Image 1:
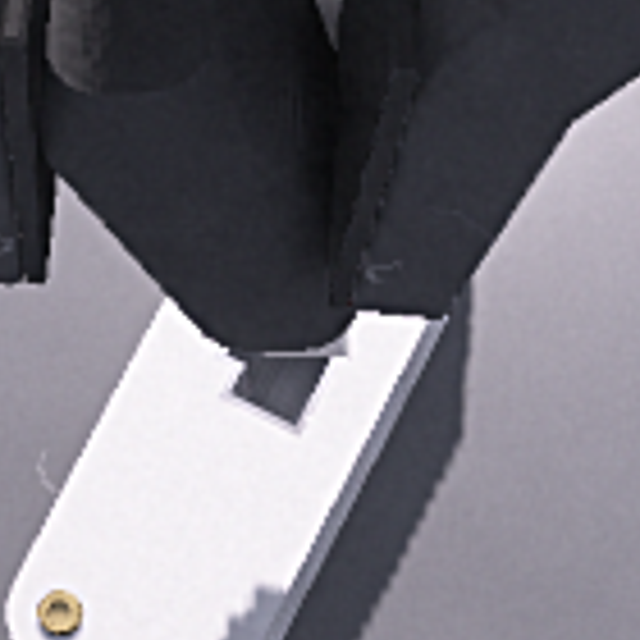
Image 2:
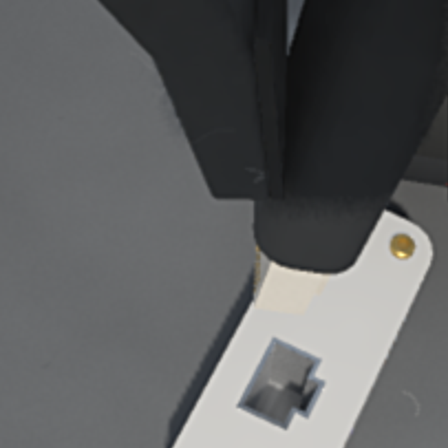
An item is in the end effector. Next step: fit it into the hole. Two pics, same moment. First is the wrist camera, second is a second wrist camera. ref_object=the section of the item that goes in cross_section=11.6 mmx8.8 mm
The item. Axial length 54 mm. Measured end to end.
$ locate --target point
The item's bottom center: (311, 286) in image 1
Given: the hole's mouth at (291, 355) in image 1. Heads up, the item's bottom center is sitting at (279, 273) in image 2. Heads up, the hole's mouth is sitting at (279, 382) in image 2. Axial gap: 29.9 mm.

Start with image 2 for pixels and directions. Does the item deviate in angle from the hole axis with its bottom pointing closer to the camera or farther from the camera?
closer
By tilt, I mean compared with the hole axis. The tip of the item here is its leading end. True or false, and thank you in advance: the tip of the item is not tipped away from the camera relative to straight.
True
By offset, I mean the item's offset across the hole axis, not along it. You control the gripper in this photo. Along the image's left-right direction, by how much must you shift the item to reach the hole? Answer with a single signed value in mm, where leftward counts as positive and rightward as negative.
-2.7 mm
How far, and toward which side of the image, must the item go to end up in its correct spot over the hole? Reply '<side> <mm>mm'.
right 2.7mm
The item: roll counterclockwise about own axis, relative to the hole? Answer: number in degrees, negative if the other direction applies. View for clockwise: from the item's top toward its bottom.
23.4
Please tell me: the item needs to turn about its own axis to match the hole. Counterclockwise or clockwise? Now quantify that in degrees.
23.4 deg clockwise
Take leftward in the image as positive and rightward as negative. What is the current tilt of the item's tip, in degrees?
7.7°
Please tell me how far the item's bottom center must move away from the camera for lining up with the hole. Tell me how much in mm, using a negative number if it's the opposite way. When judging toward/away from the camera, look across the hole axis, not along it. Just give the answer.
-2.0
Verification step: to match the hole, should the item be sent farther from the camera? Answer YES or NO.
NO
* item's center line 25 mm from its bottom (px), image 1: (251, 180)
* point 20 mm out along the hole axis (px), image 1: (285, 294)
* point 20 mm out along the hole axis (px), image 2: (290, 325)
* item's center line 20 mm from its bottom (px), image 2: (318, 180)
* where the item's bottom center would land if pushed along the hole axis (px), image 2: (265, 368)
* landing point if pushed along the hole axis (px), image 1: (315, 380)
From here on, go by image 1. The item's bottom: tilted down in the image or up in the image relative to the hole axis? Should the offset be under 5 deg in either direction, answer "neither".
neither
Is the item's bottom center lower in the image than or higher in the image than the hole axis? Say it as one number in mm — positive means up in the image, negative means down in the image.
-2.5
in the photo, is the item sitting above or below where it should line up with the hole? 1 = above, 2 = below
2
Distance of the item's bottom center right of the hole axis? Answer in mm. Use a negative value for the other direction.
2.2
